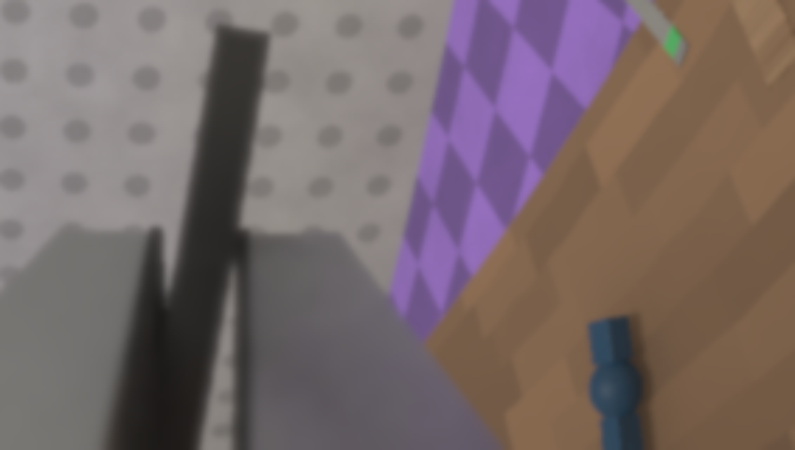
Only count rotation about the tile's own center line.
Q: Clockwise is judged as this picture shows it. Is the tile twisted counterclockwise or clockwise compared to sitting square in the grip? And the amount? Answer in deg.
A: 9.3 deg clockwise

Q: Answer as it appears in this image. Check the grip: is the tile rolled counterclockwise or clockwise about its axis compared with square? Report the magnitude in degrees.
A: 9.3 deg clockwise

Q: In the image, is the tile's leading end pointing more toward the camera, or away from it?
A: away

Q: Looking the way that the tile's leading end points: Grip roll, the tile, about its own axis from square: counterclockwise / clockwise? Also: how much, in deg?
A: 9.3 deg clockwise
